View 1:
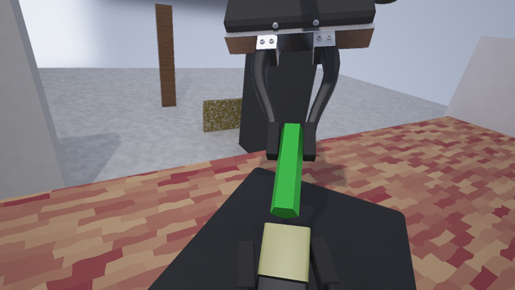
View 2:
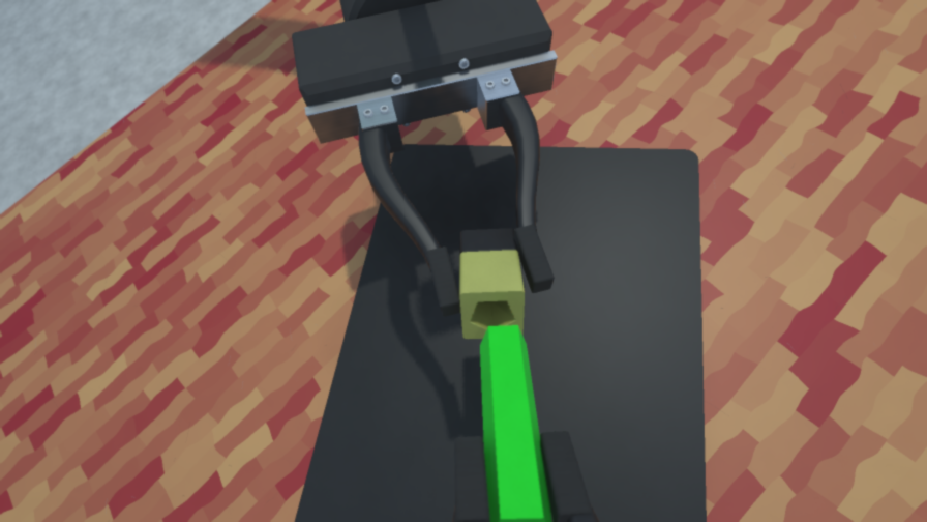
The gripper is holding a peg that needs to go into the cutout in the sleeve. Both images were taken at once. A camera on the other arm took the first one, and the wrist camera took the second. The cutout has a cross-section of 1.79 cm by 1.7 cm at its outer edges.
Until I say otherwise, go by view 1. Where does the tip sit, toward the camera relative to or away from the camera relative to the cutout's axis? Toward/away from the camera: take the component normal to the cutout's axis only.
away
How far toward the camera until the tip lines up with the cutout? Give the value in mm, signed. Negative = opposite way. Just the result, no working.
+1
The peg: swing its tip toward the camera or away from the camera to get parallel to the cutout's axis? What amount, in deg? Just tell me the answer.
0 degrees
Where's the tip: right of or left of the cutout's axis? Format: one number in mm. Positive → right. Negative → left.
-3
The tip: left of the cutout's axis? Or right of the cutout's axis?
left
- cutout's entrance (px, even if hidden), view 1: (287, 232)
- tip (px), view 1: (284, 213)
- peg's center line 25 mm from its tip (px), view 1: (287, 177)
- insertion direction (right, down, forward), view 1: [-0.16, 0.80, -0.58]
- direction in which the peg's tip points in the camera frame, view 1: [-0.16, 0.80, -0.58]
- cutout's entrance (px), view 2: (492, 316)
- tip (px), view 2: (503, 339)
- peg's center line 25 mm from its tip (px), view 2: (508, 396)
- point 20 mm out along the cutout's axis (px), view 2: (495, 355)
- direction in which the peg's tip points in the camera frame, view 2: [0.00, -0.63, 0.78]
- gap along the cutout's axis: 12 mm
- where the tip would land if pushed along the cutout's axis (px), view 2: (500, 316)
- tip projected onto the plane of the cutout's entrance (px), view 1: (282, 232)
